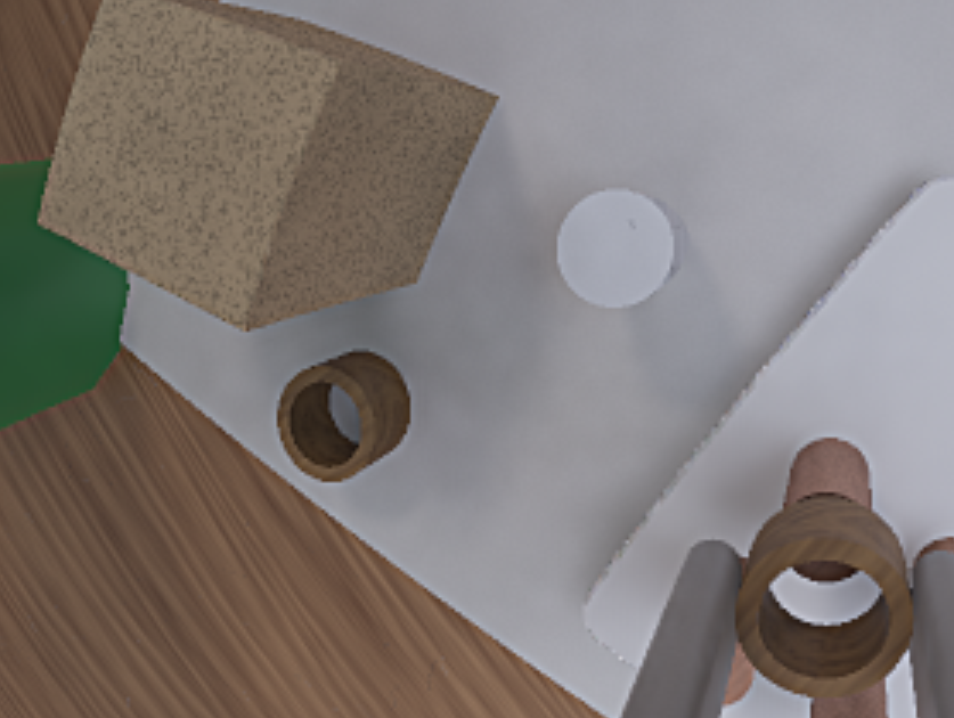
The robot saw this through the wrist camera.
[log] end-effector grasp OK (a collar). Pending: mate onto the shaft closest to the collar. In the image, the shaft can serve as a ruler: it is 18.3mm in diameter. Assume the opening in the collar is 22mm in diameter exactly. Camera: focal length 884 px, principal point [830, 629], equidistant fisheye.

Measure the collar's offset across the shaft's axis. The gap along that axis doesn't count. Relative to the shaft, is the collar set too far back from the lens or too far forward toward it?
Too far back from the lens, 5 mm.

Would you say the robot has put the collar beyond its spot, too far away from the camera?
Yes

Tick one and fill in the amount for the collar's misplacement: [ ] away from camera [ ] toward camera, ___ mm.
Away from camera, 5 mm
